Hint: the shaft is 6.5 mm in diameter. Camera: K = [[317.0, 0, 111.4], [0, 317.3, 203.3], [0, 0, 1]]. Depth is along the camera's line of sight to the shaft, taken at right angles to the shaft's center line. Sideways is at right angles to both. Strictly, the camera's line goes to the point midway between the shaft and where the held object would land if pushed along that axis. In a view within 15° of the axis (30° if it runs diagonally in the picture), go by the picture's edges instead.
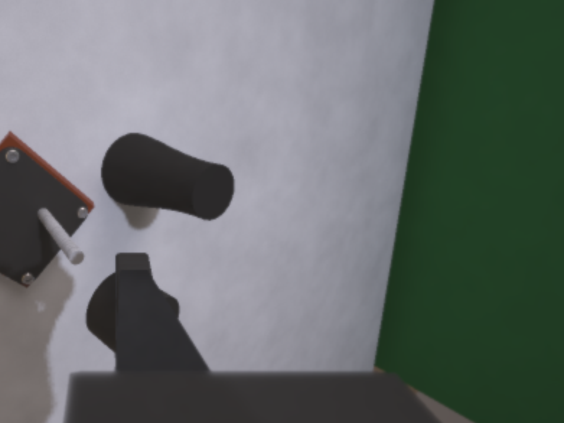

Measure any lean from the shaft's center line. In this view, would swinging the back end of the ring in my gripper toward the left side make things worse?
No
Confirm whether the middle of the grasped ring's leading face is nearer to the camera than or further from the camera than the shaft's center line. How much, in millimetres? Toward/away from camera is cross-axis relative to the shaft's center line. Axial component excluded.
0.7 mm nearer
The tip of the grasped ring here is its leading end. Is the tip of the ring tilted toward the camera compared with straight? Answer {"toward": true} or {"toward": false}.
{"toward": true}
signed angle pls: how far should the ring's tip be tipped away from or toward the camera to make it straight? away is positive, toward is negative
+12°
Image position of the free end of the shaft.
(76, 257)
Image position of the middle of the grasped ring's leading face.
(112, 301)
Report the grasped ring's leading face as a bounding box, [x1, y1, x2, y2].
[85, 269, 135, 333]
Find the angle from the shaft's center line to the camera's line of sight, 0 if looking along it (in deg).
34
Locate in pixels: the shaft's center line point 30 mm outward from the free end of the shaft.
(107, 297)
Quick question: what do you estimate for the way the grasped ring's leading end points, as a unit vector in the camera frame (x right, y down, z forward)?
[-0.69, -0.29, 0.66]
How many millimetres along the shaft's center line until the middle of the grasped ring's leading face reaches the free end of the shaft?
33.7 mm
